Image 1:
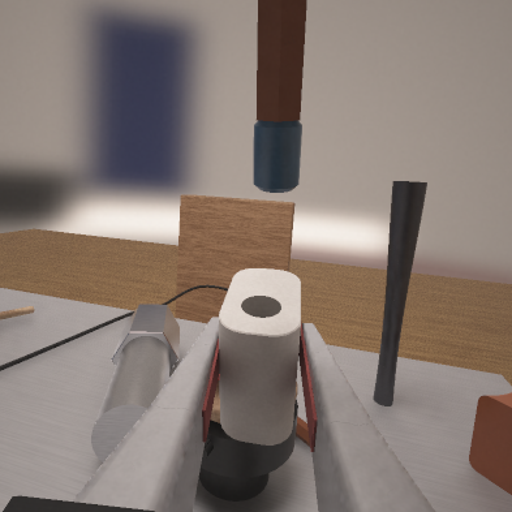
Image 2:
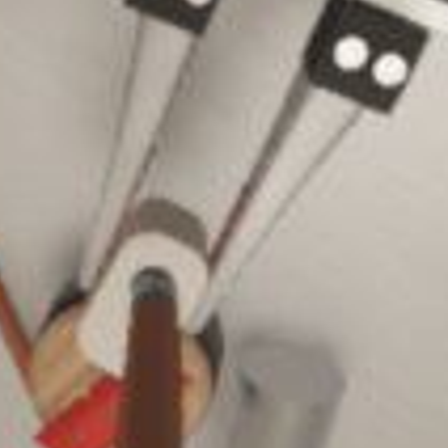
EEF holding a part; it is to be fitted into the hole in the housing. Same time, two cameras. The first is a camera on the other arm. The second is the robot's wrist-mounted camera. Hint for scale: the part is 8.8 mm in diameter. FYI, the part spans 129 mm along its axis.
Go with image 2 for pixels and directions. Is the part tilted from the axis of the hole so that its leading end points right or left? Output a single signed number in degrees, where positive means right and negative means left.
-1
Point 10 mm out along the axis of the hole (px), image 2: (151, 303)
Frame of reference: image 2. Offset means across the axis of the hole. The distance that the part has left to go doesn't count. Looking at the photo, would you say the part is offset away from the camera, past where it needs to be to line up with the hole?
No
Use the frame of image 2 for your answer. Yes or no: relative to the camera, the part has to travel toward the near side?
No
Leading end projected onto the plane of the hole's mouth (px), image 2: (160, 247)
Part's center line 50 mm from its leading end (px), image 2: (151, 393)
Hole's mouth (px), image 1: (261, 306)
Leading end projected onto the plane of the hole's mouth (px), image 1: (269, 328)
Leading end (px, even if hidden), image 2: (155, 295)
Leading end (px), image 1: (275, 187)
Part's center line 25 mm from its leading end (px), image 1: (280, 44)
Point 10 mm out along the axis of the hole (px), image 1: (262, 269)
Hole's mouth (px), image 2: (152, 288)
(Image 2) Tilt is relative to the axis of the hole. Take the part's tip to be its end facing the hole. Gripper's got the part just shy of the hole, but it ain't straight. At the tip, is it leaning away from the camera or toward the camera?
Away
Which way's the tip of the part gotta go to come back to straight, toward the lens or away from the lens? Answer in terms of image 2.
Toward
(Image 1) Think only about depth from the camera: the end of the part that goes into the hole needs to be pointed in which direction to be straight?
Toward the camera
